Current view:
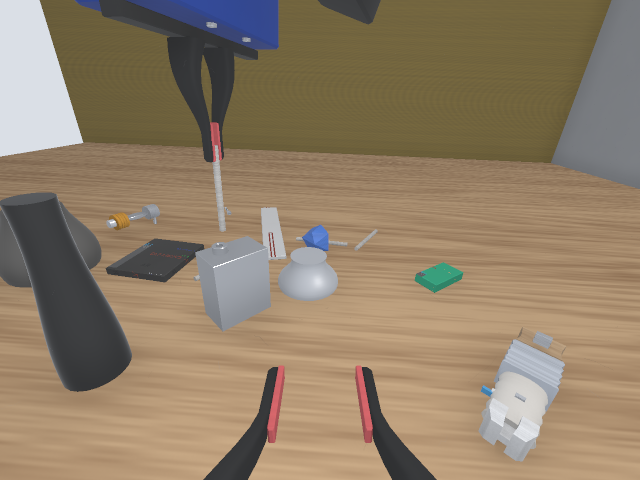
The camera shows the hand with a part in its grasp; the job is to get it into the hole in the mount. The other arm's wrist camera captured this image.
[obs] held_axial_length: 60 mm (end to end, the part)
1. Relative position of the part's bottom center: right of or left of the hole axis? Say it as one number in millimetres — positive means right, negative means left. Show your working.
Bottom at [222, 230], hole at [219, 245]
Gap along the axis ≈ 2.9 mm
Pushed straight in, it lands at [223, 233]
Its miss has a component of 5.2 px right
Scale that way ≈ 1.47 px/mm
Offset = 5.2 / 1.47 = 3.5 mm
Final answer: 3.5
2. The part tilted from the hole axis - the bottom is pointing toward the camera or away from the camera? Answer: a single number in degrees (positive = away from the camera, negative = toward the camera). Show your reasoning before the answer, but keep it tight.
If it were straight, the part would be seen about 67° from end-on
It's seen about 68° from end-on
Its rear end leans 68 - 67 = 1° away from the camera, so its bottom points toward the camera
Final answer: -1
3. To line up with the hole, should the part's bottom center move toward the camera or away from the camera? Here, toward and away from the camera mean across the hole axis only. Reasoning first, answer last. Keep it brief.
Bottom at [222, 230], hole at [219, 245]
Gap along the axis ≈ 2.9 mm
Pushed straight in, it lands at [223, 233]
Its miss has a component of 10.9 px away from the camera
Scale that way ≈ 0.58 px/mm
Offset = 10.9 / 0.58 = 18.8 mm
Final answer: toward
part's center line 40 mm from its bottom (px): [217, 176]
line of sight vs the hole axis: 64°
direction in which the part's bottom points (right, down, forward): [-0.05, 0.91, 0.42]
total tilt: 1°
